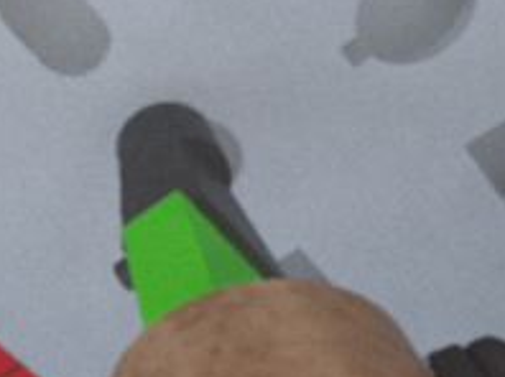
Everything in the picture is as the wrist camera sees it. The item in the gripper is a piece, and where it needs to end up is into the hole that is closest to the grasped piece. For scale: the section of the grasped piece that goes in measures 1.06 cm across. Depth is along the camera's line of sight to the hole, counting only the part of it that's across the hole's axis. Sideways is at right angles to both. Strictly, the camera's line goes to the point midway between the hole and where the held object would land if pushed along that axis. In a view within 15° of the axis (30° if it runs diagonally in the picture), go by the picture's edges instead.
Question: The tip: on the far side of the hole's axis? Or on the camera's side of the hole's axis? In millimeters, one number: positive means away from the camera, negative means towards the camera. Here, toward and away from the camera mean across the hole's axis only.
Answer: -5.8

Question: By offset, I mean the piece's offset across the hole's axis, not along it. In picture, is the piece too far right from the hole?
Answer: No

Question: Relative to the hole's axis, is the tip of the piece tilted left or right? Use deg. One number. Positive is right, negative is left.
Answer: 0

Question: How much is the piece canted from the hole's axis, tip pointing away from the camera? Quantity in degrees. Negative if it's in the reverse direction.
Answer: 0

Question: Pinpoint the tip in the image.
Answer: [163, 142]

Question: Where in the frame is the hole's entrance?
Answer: [188, 168]

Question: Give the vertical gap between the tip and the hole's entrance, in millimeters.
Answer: 2.3 mm

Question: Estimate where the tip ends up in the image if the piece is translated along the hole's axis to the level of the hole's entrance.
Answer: [159, 132]

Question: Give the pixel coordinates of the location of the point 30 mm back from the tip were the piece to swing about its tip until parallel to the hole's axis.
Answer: [234, 339]
